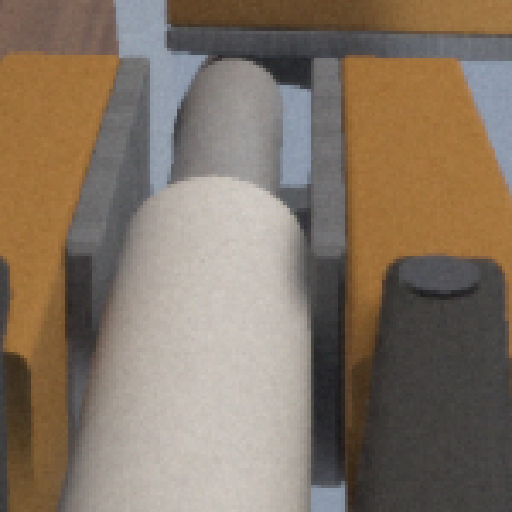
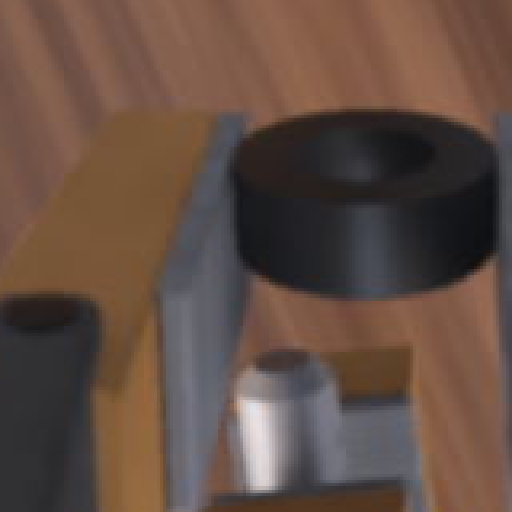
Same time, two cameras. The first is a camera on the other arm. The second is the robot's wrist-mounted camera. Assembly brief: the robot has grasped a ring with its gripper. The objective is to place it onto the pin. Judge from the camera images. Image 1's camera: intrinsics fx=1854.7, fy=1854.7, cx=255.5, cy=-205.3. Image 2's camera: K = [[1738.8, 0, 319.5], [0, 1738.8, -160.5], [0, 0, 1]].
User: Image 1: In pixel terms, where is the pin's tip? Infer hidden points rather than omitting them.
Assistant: [234, 99]
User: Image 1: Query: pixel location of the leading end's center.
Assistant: [285, 148]
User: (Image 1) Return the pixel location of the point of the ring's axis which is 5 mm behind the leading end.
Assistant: [289, 134]
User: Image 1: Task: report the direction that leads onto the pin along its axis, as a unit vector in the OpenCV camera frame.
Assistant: [-0.03, 0.20, -0.98]
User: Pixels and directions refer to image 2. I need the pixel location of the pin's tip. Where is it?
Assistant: [281, 360]
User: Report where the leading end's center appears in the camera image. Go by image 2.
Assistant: [365, 244]
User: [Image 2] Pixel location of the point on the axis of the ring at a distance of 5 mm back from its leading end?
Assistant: [364, 185]
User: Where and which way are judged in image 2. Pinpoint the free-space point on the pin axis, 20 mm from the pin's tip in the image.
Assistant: [247, 130]
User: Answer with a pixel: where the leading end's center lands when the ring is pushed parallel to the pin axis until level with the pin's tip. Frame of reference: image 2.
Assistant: [383, 372]
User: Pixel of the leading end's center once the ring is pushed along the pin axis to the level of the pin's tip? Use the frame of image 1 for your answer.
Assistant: [283, 197]
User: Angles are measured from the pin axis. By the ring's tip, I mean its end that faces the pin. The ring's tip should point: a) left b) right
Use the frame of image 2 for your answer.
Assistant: b
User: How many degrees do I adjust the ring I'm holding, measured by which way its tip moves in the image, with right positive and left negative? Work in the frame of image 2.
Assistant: 6°
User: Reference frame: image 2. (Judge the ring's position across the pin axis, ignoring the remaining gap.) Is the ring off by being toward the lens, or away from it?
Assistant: Toward the lens, 5 mm.
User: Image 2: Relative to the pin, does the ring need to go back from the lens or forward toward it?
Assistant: Back from the lens, 5 mm.
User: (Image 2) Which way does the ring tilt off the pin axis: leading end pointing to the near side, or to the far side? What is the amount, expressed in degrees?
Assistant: 4° to the far side
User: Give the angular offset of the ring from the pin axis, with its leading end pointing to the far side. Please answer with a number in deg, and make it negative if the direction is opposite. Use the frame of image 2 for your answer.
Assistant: +4
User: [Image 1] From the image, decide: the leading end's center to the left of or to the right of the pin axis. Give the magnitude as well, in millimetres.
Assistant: 5 mm right
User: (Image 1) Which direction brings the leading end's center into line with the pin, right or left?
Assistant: Left
